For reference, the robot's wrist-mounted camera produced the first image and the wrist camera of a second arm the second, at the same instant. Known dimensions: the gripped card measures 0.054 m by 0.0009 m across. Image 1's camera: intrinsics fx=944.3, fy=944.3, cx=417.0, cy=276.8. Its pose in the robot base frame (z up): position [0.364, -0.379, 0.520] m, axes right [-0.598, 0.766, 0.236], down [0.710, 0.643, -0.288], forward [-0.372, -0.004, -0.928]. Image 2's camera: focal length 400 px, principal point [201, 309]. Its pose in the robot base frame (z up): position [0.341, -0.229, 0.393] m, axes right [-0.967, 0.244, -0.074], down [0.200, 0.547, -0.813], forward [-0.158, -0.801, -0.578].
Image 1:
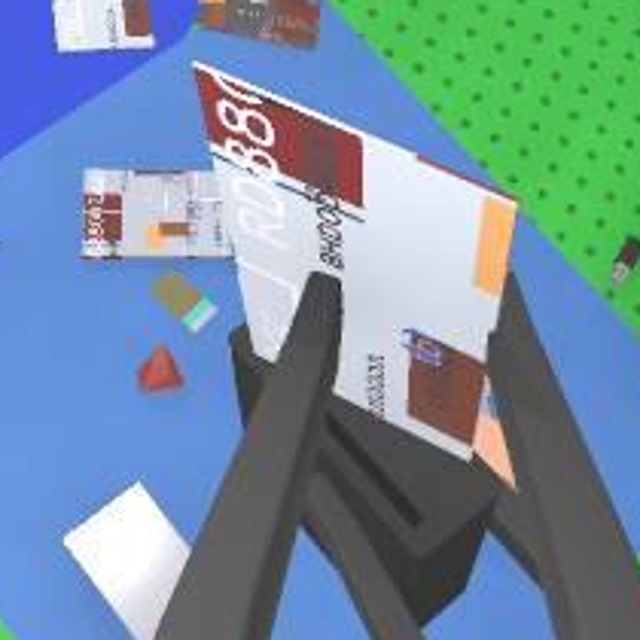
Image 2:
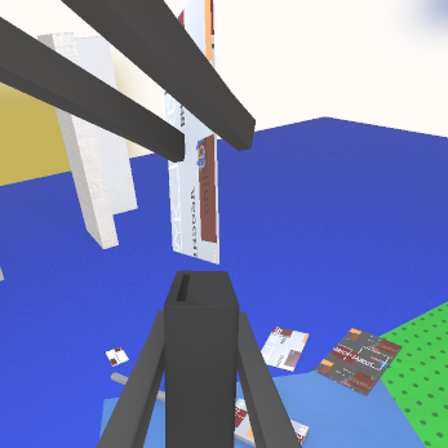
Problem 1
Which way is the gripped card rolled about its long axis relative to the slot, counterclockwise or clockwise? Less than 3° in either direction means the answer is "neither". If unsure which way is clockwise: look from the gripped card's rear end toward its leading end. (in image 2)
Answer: counterclockwise

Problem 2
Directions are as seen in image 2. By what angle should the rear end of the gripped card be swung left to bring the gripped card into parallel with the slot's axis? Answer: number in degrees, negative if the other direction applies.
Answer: -2.8

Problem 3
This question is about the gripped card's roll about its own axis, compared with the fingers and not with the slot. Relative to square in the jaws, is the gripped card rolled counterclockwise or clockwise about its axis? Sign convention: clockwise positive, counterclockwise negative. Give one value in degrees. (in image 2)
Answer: +28.5

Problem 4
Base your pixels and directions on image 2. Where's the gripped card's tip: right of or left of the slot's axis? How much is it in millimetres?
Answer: right, 3 mm

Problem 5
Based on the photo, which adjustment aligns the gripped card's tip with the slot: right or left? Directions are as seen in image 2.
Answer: left

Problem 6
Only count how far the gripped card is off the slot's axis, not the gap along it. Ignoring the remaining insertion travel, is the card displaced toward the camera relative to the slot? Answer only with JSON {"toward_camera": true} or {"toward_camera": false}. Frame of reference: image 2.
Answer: {"toward_camera": true}

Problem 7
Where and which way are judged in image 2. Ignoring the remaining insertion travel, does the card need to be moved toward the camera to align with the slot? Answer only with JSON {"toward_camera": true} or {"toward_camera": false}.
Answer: {"toward_camera": false}

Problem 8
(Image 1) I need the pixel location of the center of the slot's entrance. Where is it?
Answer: [338, 431]

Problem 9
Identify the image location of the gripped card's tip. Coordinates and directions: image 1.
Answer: [359, 404]

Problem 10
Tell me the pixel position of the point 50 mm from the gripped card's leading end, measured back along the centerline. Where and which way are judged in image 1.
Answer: [354, 272]

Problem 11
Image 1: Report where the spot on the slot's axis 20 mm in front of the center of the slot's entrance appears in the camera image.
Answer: [339, 387]

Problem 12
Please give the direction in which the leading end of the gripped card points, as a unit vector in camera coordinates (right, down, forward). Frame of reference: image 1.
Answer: [-0.03, 0.57, 0.82]

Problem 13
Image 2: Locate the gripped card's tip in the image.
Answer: [192, 256]

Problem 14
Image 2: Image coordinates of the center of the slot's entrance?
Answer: [184, 285]

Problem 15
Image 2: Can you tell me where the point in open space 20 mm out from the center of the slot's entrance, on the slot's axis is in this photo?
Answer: [184, 237]

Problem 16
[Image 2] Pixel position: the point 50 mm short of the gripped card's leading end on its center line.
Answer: [187, 122]

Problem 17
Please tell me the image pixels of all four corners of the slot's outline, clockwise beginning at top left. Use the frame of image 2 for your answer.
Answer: [183, 273], [190, 273], [185, 301], [176, 301]

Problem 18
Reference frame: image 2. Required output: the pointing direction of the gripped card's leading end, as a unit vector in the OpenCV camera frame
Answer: [0.04, 0.97, 0.25]

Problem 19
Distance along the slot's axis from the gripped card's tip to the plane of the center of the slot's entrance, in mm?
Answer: 13 mm

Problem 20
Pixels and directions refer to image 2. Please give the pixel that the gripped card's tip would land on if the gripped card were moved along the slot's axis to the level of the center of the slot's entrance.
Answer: [192, 286]

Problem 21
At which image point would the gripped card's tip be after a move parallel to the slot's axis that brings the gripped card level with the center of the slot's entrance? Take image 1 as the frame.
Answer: [358, 431]
